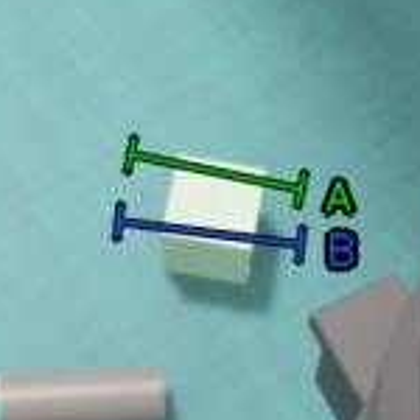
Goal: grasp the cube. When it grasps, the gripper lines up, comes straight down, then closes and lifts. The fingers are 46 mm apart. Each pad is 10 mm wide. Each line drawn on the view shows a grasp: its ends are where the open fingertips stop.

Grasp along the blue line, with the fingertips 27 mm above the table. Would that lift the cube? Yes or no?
No
